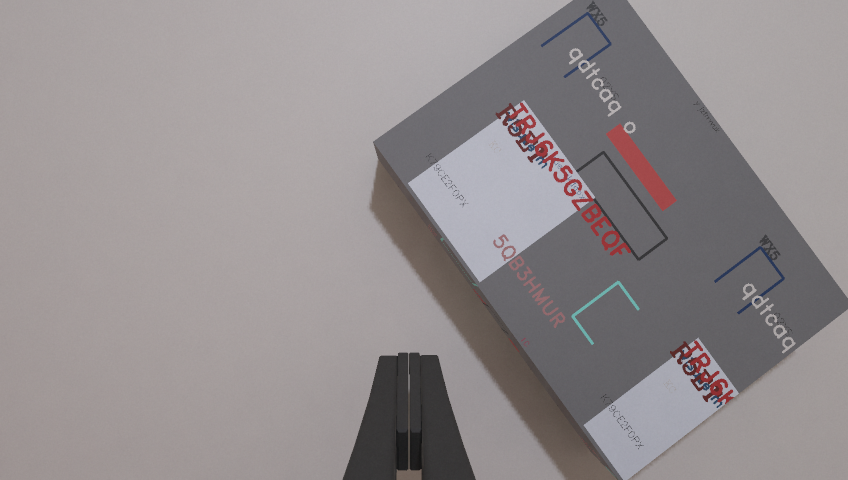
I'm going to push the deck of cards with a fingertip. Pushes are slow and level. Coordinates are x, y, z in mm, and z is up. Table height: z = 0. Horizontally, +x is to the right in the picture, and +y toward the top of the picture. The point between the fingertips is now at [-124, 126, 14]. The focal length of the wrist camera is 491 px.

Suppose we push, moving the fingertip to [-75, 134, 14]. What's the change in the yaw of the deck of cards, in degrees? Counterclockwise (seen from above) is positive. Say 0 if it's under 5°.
26

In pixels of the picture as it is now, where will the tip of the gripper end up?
[616, 334]

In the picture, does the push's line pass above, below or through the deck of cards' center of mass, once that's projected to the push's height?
Below it
